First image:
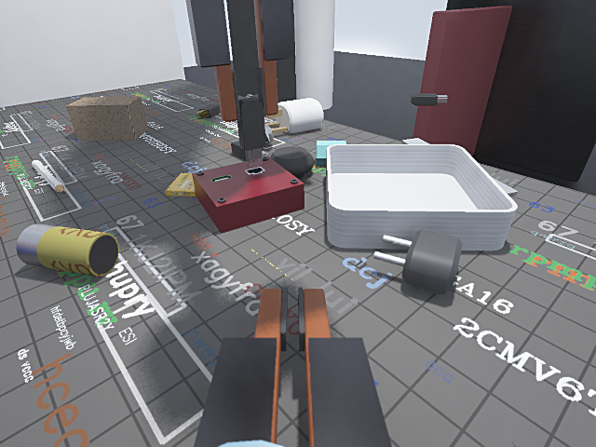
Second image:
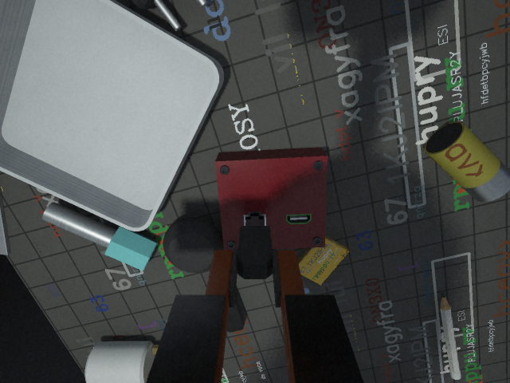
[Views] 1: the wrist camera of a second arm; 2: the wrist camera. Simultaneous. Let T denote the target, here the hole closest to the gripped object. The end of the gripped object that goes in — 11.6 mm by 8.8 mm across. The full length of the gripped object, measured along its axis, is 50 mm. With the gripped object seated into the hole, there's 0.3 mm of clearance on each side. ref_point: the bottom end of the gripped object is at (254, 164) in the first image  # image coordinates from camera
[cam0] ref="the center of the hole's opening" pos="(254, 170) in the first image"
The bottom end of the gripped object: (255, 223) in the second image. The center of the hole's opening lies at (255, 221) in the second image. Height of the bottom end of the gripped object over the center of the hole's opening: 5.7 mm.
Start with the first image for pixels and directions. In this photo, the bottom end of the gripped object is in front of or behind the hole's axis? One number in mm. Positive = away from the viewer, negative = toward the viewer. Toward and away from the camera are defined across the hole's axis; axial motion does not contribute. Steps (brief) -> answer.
The first image: tip at (254, 164), hole at (254, 170)
The second image: tip at (255, 223), hole at (255, 221)
Let g be the gap along the axis, d the offset away from the first image's camera, and s the offset to the right in the first image
s ≈ 0.3 mm
In the first image it looks 4.9 mm out along the axis: 0.92 g + 0.4 d = 4.9
In the second image it looks 1.7 mm out along the axis: 0.45 g + 0.85 d - 0.27 s = 1.7
Solving: g = 5.7 mm, d = -0.9 mm
Answer: -0.9
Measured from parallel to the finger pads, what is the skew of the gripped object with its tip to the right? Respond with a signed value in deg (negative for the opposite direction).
0
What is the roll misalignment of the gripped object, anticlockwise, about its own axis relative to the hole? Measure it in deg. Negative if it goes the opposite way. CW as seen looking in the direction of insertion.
-3
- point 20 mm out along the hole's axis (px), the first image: (252, 146)
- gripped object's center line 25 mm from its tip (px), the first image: (251, 133)
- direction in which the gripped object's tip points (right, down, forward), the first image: [0.03, 0.84, 0.54]
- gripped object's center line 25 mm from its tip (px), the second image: (255, 244)
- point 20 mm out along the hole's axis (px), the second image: (254, 236)
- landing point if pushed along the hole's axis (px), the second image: (255, 219)
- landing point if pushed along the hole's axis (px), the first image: (255, 170)
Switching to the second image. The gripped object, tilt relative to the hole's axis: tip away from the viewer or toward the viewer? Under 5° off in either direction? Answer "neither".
neither
